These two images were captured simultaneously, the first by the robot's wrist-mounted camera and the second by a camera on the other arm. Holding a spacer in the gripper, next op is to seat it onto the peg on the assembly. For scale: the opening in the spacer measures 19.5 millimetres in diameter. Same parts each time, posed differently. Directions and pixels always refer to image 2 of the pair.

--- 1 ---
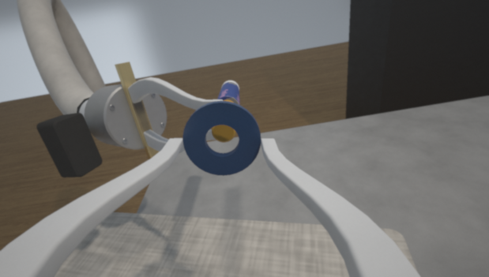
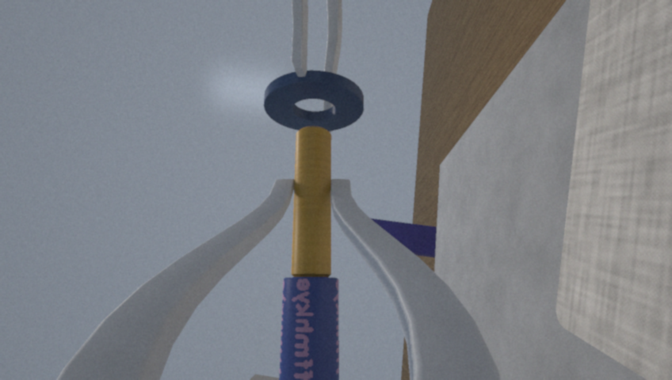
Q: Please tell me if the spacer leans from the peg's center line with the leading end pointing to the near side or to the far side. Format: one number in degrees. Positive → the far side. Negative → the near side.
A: 0
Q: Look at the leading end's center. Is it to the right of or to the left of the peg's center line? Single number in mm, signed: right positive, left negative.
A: 0.0
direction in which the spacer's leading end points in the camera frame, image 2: [0.00, 0.96, -0.29]

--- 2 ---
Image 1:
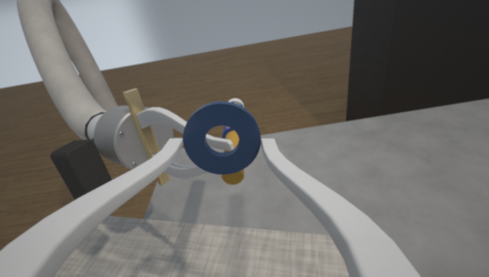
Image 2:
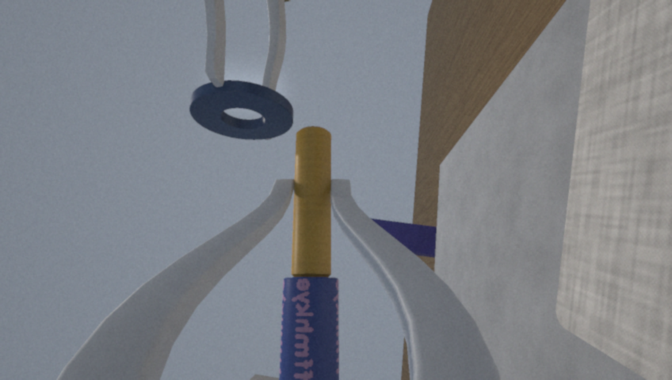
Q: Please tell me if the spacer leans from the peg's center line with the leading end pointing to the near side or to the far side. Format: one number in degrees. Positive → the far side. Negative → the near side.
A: 0
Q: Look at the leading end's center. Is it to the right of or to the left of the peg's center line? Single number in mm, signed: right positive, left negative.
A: -31.1
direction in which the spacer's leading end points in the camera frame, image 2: [0.00, 0.96, -0.29]

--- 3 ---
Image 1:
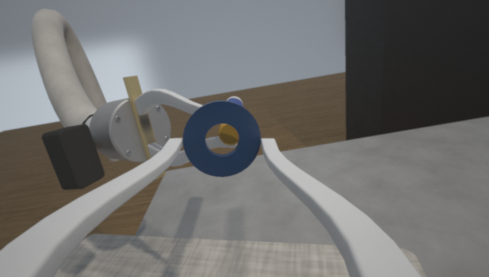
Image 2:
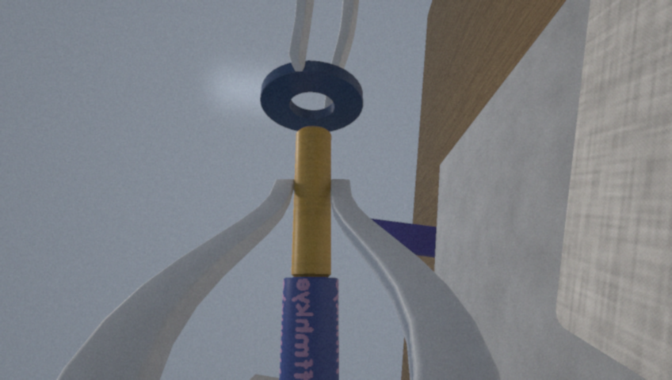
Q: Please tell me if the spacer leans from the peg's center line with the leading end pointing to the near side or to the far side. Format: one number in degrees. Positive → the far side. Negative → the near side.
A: -6
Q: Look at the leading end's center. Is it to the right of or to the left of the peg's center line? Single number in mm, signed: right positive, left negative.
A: -1.0
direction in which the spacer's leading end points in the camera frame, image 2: [-0.01, 0.93, -0.38]

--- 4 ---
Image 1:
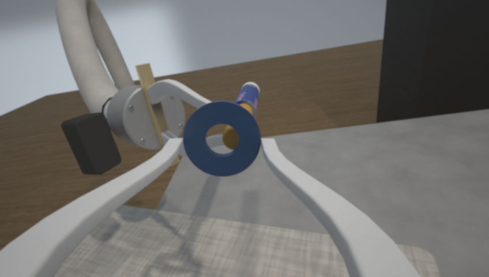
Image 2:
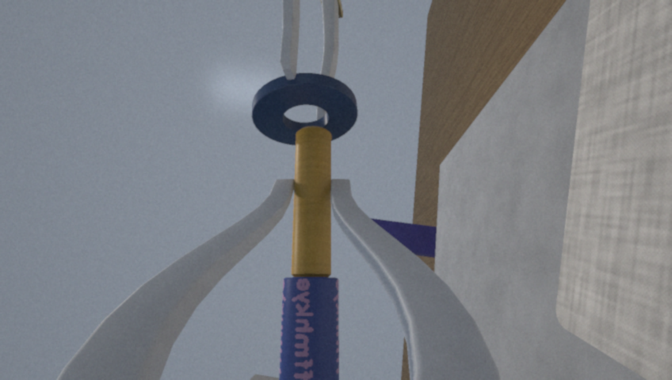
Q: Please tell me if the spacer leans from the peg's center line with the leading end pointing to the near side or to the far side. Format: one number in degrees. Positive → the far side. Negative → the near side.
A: -7
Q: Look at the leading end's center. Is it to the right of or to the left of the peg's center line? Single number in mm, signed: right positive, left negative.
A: -3.6
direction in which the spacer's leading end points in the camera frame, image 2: [0.08, 0.92, -0.40]
